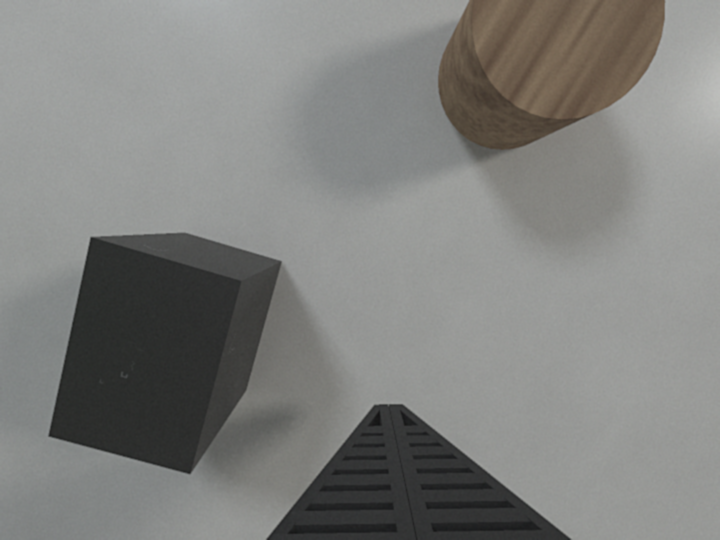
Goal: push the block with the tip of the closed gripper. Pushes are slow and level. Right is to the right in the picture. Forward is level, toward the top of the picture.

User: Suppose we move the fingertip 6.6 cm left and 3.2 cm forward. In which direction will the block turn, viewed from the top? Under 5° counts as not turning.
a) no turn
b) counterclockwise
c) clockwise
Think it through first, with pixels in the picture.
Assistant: The push goes from (388, 412) to (189, 321).
In the picture, it goes mostly left.
The center of mass is at (187, 332). Projected to the push's height, it's at (183, 334).
The push's line passes above the center of mass.
Pushing left, above the center of mass, turns it counterclockwise.
Answer: b

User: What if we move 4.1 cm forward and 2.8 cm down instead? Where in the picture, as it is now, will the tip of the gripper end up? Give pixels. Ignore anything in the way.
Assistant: (383, 280)

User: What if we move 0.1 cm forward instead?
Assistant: (388, 409)
